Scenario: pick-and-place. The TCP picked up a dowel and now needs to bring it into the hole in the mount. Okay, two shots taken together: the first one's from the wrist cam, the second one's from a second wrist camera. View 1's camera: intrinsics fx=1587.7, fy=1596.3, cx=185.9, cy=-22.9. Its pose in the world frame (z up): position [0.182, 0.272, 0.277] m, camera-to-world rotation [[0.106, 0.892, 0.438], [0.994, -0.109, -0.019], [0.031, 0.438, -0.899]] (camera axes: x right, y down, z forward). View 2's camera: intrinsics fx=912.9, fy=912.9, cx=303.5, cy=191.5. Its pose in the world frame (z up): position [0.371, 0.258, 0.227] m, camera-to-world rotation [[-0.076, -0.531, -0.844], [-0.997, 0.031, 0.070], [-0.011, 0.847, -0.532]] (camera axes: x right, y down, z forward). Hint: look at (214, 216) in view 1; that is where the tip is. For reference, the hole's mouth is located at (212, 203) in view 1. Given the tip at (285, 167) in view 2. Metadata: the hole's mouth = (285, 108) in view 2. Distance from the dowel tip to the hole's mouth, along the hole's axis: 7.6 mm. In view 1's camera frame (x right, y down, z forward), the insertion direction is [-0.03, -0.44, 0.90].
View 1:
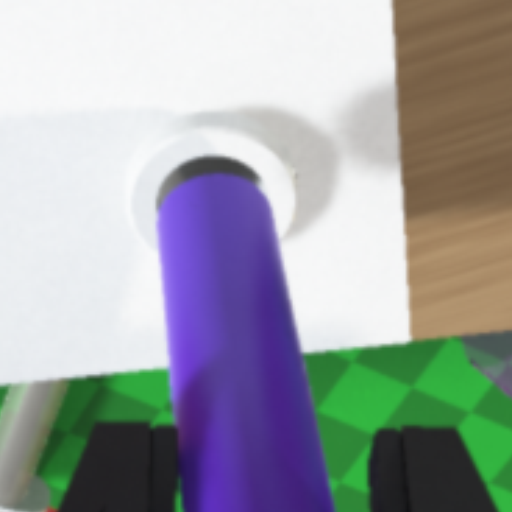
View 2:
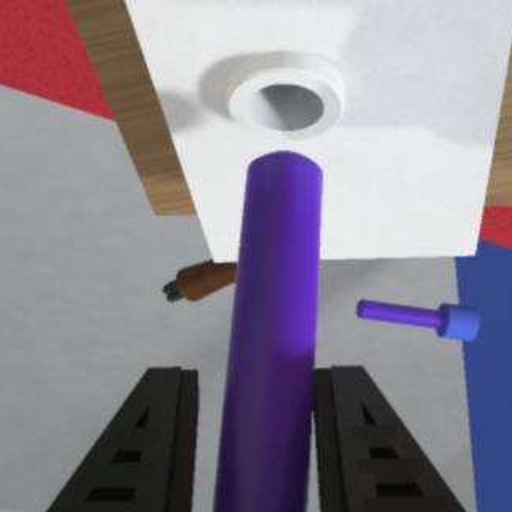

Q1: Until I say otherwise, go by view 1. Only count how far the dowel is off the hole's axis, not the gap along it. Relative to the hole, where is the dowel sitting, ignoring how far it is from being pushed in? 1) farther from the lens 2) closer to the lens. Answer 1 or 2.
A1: 2
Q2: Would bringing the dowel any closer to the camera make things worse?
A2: Yes
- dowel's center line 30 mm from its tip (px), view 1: (248, 449)
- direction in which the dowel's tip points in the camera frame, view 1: [-0.07, -0.44, 0.90]
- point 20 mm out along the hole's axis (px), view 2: (282, 231)
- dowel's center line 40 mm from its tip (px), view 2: (264, 451)
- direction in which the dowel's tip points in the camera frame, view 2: [0.05, -0.84, 0.53]
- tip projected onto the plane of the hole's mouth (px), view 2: (286, 123)
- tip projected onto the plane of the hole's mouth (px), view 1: (210, 171)
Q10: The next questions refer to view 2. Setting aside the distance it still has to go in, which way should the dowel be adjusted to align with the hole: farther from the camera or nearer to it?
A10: Nearer
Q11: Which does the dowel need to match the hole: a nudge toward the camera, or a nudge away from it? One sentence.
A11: It needs a nudge toward the camera.
